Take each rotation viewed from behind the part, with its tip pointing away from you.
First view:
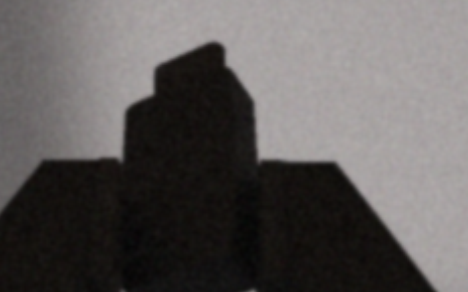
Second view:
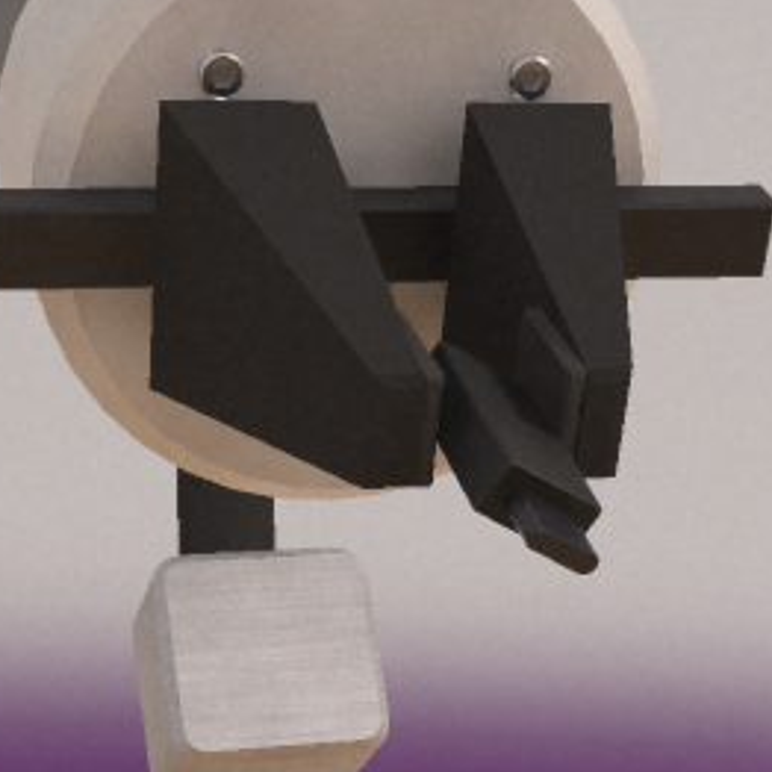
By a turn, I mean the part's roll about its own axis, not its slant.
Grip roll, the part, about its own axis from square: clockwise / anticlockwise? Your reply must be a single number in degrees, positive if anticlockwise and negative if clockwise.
30
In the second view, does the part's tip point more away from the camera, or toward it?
toward
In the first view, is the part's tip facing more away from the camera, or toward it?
away
